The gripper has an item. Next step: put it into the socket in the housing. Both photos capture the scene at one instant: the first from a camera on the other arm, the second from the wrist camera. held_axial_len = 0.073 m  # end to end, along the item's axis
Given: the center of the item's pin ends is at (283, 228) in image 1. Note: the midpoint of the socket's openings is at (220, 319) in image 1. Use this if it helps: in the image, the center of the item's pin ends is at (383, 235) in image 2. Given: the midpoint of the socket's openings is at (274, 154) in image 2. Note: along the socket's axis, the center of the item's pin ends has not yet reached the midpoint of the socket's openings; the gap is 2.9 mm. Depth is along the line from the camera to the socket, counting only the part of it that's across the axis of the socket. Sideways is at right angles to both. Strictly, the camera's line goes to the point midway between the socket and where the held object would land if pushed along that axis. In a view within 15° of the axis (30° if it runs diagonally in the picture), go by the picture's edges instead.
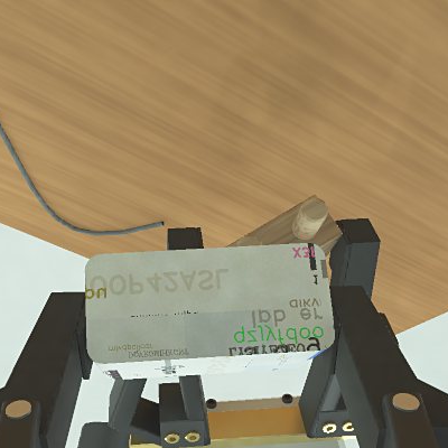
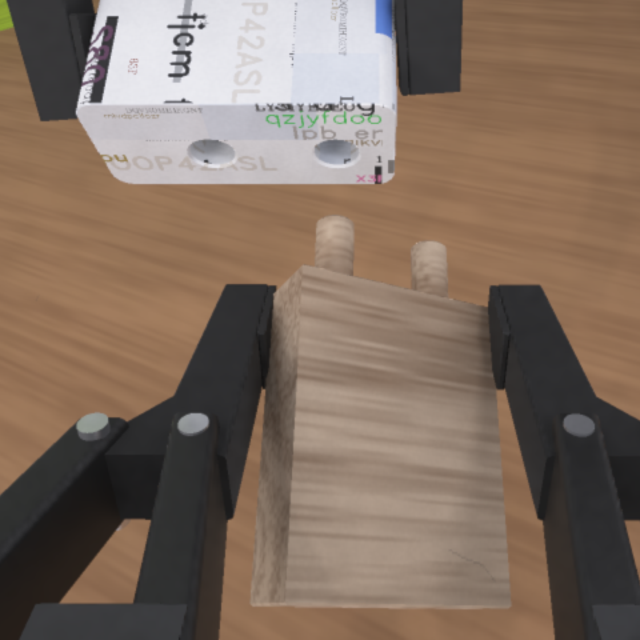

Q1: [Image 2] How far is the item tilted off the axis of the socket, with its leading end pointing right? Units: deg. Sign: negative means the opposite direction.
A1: 0
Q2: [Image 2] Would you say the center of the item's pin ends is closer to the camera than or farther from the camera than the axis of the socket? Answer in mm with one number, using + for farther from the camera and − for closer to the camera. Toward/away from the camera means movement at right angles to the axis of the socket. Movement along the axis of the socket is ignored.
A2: 25
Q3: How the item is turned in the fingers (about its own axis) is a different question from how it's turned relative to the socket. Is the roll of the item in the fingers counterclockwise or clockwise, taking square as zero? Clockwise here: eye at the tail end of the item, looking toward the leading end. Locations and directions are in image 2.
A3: clockwise
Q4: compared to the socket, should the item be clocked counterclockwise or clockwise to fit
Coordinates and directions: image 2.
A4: counterclockwise
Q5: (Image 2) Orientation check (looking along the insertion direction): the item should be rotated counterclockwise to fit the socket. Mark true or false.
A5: True
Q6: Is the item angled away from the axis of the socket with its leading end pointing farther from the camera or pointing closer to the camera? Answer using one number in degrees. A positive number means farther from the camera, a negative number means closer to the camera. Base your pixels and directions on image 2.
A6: 1
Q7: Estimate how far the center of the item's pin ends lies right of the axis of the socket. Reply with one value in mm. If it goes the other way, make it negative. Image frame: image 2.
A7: 22
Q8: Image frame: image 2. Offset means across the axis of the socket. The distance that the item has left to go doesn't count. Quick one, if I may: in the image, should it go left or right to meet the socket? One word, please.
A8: left
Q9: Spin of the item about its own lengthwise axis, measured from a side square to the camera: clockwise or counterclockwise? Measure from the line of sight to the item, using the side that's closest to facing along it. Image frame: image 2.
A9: clockwise
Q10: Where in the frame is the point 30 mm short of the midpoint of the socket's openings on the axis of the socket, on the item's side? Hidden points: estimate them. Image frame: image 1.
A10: (213, 339)
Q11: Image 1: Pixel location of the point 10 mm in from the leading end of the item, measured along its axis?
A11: (277, 240)
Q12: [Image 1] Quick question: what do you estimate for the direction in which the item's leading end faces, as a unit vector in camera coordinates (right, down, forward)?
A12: [0.03, -0.25, -0.97]
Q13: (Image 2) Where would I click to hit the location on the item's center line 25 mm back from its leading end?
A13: (383, 344)
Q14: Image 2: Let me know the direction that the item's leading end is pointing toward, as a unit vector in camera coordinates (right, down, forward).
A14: [0.01, -0.90, 0.43]
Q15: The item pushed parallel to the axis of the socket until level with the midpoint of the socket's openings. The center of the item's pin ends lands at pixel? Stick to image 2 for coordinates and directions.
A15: (383, 224)
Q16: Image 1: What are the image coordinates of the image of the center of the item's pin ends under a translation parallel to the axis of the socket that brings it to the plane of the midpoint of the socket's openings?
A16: (284, 224)
